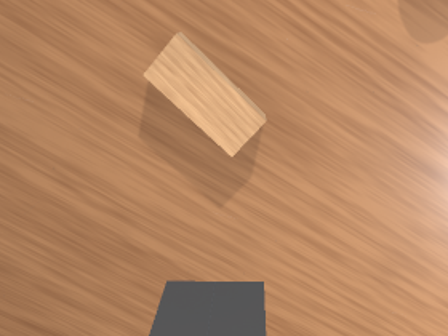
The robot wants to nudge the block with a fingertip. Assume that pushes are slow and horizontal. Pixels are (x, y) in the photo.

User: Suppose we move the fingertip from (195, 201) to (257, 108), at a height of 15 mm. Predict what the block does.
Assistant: It slides, and turns counterclockwise by about 45° (seen from above).
